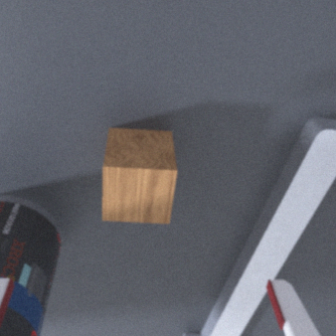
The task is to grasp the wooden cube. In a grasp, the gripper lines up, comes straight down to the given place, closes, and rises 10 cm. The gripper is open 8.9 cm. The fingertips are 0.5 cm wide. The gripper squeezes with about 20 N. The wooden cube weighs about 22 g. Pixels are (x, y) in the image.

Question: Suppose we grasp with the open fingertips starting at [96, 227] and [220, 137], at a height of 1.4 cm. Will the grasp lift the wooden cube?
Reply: No
